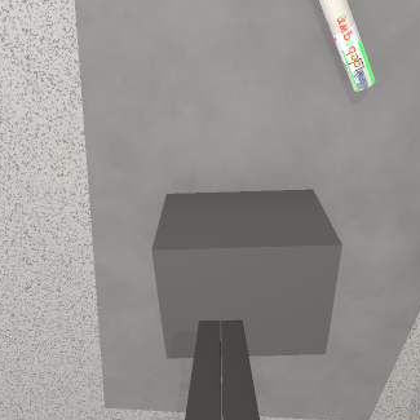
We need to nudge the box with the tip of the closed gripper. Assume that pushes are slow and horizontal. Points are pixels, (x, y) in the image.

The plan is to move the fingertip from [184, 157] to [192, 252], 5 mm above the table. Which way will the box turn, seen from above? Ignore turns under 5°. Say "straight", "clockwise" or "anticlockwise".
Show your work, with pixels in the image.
In the image, it goes mostly down.
The center of mass is at [242, 270]. Projected to the push's height, it's at [240, 245].
The push's line passes left of the center of mass.
Pushing down, left of the center of mass, turns it counterclockwise.
Answer: anticlockwise
